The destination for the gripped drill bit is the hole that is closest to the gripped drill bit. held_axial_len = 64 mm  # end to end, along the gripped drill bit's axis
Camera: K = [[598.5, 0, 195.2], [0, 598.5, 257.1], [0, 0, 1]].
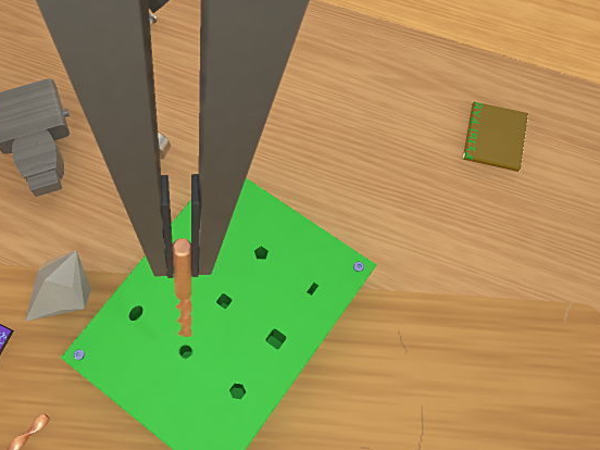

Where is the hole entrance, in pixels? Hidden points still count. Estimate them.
(185, 351)
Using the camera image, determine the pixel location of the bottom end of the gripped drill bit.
(184, 333)
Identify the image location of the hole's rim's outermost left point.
(179, 351)
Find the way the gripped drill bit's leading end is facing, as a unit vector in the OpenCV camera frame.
[-0.01, 0.44, 0.90]
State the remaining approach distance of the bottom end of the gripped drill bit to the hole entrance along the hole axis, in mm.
Hard to tell when looking along the axis: about 25 to 50 mm. A side view would help.
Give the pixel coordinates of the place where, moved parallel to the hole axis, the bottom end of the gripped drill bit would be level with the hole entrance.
(190, 351)
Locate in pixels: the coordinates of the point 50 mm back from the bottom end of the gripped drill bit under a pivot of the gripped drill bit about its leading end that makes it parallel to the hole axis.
(171, 297)
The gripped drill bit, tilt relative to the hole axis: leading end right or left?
Left
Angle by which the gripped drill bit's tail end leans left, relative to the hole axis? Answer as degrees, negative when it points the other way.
-3
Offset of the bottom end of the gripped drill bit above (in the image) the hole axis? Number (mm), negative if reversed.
0.0
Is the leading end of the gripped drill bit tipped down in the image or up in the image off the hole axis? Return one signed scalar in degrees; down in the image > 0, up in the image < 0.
8
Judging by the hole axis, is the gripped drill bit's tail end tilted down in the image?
No
